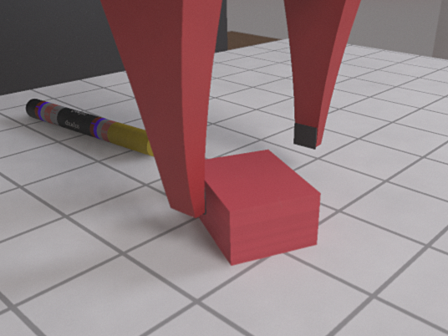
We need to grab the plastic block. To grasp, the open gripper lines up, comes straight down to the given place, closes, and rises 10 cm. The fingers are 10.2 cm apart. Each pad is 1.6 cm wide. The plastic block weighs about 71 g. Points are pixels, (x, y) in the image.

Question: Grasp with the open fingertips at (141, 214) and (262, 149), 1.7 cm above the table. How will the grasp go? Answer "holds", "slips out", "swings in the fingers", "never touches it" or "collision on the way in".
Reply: slips out
